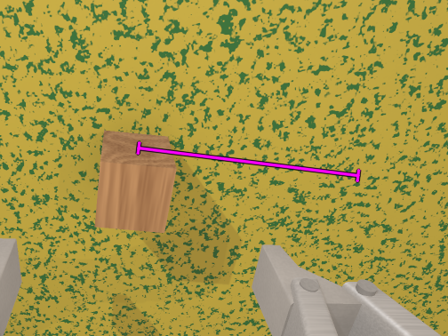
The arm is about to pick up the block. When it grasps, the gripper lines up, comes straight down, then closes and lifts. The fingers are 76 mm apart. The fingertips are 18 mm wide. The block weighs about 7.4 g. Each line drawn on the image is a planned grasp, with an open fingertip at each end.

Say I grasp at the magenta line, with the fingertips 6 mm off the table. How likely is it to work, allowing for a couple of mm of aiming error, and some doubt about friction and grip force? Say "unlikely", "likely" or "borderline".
unlikely
